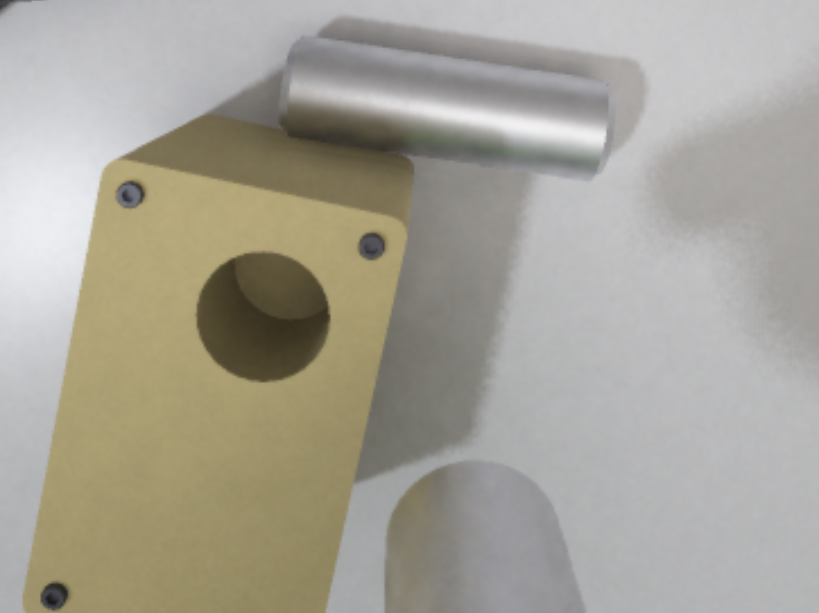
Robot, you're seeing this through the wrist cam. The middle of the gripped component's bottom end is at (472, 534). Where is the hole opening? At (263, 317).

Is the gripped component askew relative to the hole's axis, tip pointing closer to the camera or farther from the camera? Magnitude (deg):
0.3° closer
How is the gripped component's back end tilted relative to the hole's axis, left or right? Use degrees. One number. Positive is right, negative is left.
2.3
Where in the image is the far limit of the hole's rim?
(251, 380)
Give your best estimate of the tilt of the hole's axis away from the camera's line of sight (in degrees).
22.7
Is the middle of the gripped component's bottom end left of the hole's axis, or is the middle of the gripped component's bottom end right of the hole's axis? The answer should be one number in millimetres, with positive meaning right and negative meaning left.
35.8
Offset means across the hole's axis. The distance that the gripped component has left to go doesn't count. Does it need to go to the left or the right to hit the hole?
left
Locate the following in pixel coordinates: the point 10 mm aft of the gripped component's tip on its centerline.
(479, 586)
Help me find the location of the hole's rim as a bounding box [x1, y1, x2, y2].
[196, 251, 329, 381]
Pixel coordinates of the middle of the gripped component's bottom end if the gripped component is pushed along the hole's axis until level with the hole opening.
(462, 405)
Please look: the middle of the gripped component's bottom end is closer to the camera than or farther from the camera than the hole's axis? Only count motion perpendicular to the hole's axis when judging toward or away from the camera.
farther
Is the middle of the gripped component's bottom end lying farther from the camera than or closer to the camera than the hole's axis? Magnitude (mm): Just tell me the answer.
8.9 mm farther
